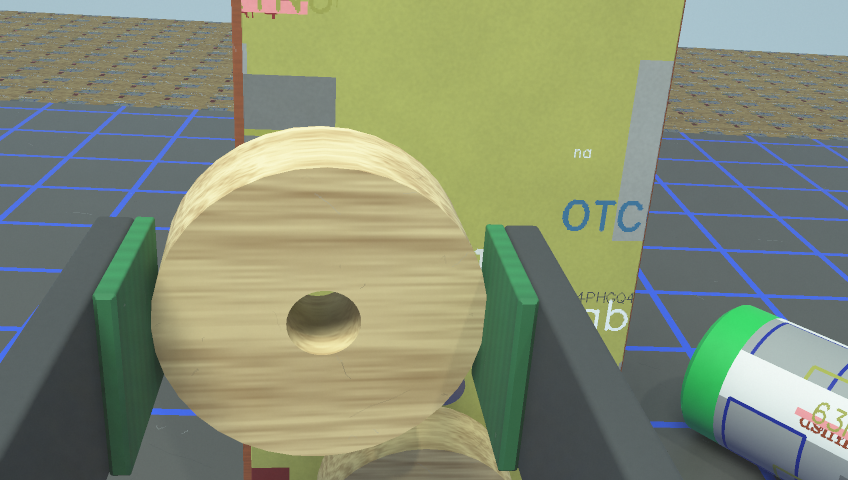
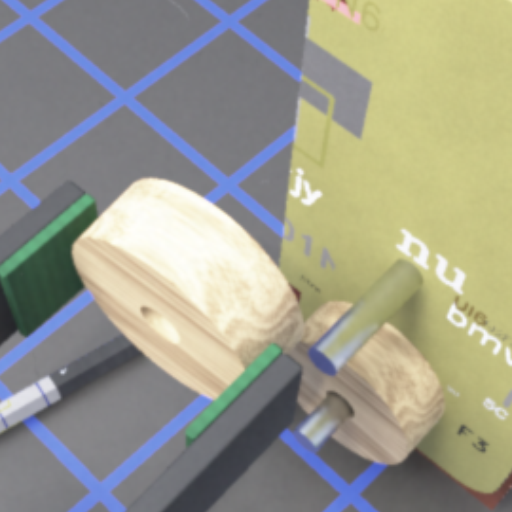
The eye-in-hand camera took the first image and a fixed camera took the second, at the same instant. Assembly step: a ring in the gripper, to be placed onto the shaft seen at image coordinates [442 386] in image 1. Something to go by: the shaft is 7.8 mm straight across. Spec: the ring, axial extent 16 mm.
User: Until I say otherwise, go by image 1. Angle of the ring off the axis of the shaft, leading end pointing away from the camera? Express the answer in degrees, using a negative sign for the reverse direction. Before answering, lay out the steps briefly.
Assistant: If it were straight, the ring would be seen about 25° from end-on
It's seen about 27° from end-on
Its back end leans 27 - 25 = 2° further from the camera, so its leading end points nearer to the camera
Final answer: -2
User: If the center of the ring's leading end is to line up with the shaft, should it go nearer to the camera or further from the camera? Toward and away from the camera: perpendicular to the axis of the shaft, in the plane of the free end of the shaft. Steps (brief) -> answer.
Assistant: Image 1: leading end at (318, 266), shaft at (442, 386)
Image 2: leading end at (214, 266), shaft at (322, 362)
Let g be the gap along the axis, d the offset away from image 1's camera, and s the offset to the right in image 1
s ≈ -17.0 mm
In image 1 it looks -20.3 mm out along the axis: 0.55 g + 0.83 d + 0.09 s = -20.3
In image 2 it looks 1.2 mm out along the axis: 0.92 g + 0.37 d - 0.15 s = 1.2
Solving: g = 10.4 mm, d = -29.5 mm
Final answer: further
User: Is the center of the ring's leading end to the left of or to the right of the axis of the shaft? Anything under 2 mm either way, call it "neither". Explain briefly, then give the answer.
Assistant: Leading end at (318, 266), shaft at (442, 386)
Gap along the axis ≈ 10.5 mm
Pushed straight on, it lands at (319, 238)
Its miss has a component of 104.8 px to the left
Scale that way ≈ 6.15 px/mm
Offset = 104.8 / 6.15 = 17.0 mm
Final answer: left
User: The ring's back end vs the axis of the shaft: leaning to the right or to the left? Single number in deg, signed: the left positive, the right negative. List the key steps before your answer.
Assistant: Leading end at (318, 266)
10 mm back along its center line: (321, 301)
If it were straight, that would be at (317, 298)
The difference has a component of 3.9 px to the right
At about 7.52 px/mm, that's 3.9 / 7.52 = 0.5 mm
Its back end leans asin(0.5 / 10) = 3° that way, so its leading end points to the left
Final answer: -3
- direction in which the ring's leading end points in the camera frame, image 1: [-0.15, -0.43, 0.89]
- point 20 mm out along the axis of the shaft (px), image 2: (259, 426)
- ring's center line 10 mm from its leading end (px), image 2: (180, 303)
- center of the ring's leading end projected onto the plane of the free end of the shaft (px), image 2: (251, 232)
